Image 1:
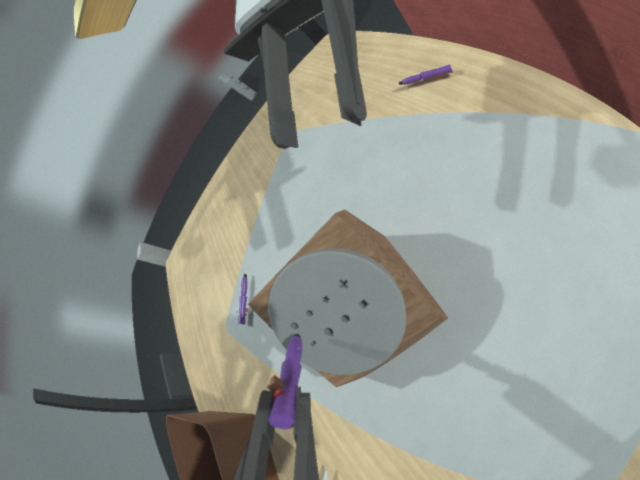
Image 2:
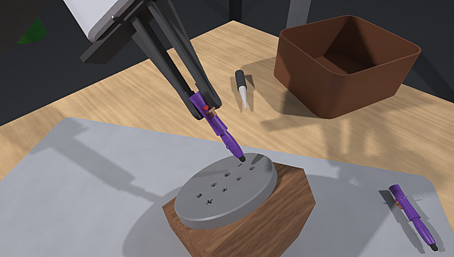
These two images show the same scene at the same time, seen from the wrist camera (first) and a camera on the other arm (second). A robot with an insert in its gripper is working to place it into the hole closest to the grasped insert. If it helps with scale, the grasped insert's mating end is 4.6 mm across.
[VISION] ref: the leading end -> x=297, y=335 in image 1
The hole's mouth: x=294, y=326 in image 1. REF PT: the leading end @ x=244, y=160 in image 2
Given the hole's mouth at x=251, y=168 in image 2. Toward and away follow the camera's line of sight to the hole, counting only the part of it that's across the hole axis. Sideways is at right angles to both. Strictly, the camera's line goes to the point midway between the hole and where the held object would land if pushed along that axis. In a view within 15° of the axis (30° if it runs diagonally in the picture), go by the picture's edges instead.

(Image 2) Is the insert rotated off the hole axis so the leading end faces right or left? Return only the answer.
Right
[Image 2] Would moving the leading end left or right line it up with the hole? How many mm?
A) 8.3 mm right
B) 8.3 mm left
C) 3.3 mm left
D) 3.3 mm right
D
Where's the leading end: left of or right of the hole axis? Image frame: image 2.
Left
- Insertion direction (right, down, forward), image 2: [0.39, 0.88, 0.29]
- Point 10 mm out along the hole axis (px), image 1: x=288, y=334
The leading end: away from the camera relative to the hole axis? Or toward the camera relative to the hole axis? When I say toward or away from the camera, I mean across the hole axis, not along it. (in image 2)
Away
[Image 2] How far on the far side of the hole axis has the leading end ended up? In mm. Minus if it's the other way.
3.2
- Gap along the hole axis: 6.9 mm
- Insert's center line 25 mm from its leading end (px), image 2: x=225, y=136
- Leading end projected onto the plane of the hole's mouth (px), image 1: x=301, y=329
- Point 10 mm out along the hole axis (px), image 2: x=247, y=157
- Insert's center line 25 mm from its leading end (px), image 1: x=292, y=362
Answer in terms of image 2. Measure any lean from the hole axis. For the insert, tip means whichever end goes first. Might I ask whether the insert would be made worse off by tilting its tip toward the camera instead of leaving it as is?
Yes
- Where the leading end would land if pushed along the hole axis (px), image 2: x=247, y=168
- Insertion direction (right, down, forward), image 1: [0.23, -0.17, 0.96]
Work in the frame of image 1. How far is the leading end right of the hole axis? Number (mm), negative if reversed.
4.6
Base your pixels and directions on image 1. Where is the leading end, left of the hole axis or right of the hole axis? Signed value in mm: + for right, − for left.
4.6
